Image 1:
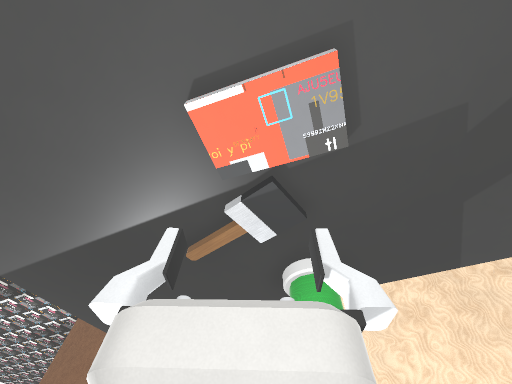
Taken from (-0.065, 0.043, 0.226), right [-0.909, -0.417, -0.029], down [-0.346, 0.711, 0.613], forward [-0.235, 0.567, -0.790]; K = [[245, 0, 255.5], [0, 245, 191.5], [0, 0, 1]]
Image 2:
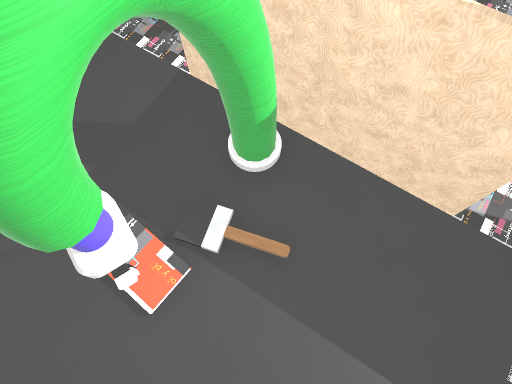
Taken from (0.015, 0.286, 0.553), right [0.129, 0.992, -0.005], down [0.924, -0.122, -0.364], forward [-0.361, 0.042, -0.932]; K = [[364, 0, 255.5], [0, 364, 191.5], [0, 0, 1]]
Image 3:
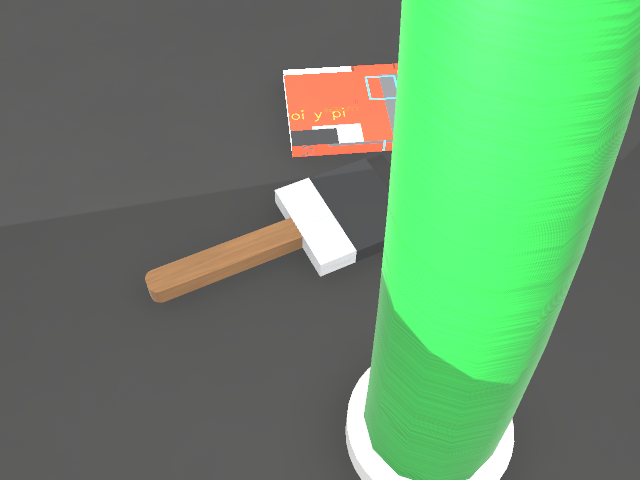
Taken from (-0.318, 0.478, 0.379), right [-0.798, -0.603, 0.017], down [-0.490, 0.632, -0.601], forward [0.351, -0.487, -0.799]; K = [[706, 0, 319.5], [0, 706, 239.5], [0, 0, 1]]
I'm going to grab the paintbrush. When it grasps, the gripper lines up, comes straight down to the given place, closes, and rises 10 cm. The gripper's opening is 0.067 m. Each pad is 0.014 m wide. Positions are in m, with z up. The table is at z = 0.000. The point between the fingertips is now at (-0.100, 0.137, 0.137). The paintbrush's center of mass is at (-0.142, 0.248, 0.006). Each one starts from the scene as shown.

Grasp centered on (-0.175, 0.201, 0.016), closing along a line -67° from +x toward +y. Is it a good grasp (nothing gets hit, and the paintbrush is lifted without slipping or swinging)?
No

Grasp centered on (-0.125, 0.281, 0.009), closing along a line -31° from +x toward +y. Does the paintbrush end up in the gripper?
Yes

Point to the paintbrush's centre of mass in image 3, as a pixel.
(306, 228)

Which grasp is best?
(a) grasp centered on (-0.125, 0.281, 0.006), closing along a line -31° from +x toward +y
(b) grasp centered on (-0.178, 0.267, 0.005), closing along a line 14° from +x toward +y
(a)

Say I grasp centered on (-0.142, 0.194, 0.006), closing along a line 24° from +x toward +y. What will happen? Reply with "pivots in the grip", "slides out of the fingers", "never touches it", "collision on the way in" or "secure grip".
slides out of the fingers

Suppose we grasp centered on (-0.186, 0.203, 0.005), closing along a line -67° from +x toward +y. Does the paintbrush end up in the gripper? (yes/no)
no

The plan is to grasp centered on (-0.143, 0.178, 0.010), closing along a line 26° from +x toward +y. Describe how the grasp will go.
It slips out as the fingers close.

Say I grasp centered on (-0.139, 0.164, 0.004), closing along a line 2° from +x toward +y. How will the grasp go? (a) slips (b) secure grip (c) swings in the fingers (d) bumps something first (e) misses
d

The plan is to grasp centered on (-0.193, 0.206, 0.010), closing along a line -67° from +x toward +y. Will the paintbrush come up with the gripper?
No

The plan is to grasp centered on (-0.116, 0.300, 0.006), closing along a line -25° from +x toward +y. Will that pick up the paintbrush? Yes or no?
Yes

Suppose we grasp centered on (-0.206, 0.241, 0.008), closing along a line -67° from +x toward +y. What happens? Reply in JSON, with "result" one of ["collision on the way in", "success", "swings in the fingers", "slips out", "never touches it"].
{"result": "collision on the way in"}
